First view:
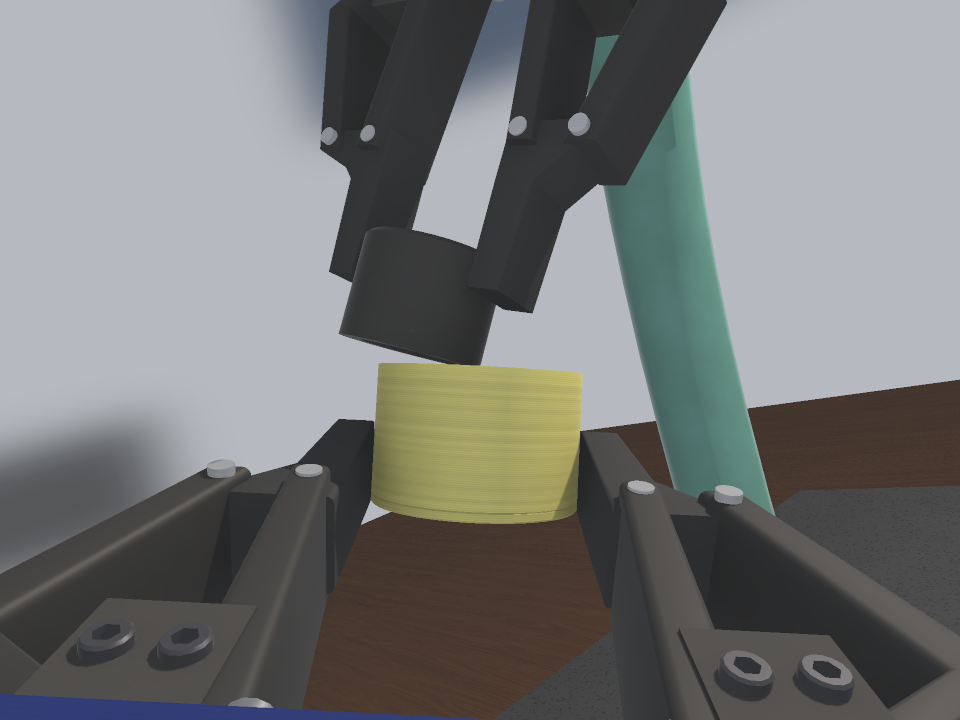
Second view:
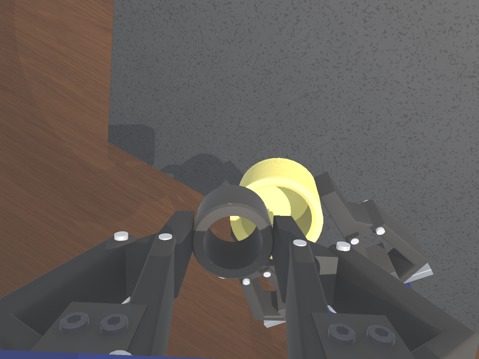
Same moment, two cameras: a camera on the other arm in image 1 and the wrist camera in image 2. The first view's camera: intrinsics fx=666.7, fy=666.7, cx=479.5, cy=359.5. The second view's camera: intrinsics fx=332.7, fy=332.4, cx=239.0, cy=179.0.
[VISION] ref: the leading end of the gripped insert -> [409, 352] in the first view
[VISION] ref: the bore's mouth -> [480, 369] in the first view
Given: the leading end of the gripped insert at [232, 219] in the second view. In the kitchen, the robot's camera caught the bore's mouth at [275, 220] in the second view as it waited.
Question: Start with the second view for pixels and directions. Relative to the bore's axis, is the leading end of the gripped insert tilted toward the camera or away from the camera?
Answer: Away
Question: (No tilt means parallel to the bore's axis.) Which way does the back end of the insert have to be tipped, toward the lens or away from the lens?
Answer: Away from the lens
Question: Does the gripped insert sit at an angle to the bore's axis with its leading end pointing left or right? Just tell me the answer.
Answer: Left
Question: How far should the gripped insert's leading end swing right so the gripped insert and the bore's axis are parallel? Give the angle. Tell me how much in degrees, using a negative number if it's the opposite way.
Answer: 9
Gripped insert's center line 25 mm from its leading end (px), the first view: [434, 256]
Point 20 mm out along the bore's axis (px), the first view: [484, 284]
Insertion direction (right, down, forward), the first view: [-0.05, 1.00, -0.05]
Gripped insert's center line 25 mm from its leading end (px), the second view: [233, 241]
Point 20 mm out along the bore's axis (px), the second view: [273, 242]
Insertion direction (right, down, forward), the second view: [0.14, -0.37, 0.92]
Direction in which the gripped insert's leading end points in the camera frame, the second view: [-0.03, -0.28, 0.96]
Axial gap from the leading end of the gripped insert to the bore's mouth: 3.7 mm
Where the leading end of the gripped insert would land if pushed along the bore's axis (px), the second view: [233, 215]
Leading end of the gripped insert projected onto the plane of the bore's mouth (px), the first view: [408, 367]
